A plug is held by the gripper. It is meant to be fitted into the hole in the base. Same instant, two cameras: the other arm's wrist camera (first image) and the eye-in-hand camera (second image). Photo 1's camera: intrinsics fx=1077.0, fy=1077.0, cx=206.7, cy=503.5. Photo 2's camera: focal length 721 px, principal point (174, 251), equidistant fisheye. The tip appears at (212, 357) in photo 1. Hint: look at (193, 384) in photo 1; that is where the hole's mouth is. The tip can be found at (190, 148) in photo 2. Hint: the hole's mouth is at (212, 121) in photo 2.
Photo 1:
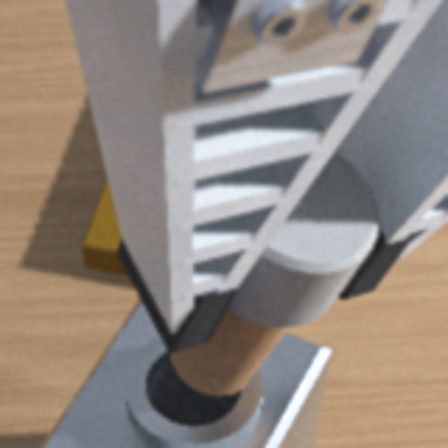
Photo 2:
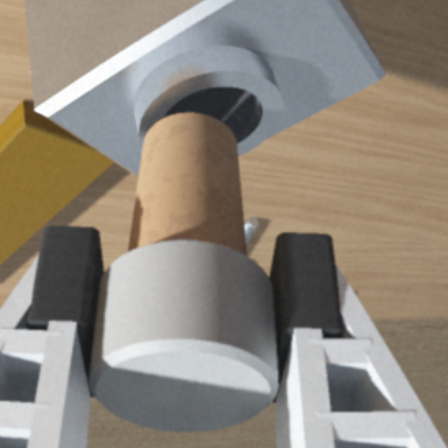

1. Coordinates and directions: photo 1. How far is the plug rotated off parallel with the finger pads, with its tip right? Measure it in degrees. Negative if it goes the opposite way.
0
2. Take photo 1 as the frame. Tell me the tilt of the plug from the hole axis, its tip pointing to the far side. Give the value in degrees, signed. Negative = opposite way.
3
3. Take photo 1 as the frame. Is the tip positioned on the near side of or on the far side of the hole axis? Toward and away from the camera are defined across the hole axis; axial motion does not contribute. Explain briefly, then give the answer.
Photo 1: tip at (212, 357), hole at (193, 384)
Photo 2: tip at (190, 148), hole at (212, 121)
Let g be the gap along the axis, d the offset away from photo 1's camera, and s the offset to the right in photo 1
s ≈ 3.5 mm
In photo 1 it looks 4.9 mm out along the axis: 0.54 g + 0.84 d - 0.01 s = 4.9
In photo 2 it looks 3.3 mm out along the axis: 0.8 g + 0.46 d - 0.4 s = 3.3
Solving: g = 4.0 mm, d = 3.3 mm
Final answer: Far side
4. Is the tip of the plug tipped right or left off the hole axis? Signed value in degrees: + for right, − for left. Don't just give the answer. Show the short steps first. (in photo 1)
Tip at (212, 357)
30 mm back along its center line: (266, 261)
If it were straight, that would be at (214, 249)
The difference has a component of 52.7 px right
At about 6.34 px/mm, that's 52.7 / 6.34 = 8.3 mm
Its tail end leans asin(8.3 / 30) = 16° that way, so its tip points left
Final answer: -16
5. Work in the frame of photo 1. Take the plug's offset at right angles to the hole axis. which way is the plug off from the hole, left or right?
right
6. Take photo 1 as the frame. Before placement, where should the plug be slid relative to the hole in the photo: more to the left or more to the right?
It should be slid more to the left.
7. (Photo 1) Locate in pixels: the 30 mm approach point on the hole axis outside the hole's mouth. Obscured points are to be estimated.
(192, 282)
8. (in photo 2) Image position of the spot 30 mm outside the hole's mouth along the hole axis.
(255, 276)
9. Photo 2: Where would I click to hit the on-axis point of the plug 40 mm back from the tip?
(184, 355)
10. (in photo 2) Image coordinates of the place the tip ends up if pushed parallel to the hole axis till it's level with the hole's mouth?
(185, 130)
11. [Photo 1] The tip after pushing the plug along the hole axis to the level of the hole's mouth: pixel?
(212, 369)
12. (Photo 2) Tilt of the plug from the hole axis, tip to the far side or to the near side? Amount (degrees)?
Far side, 13°
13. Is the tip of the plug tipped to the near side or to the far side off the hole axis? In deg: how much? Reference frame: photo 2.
Far side, 13°
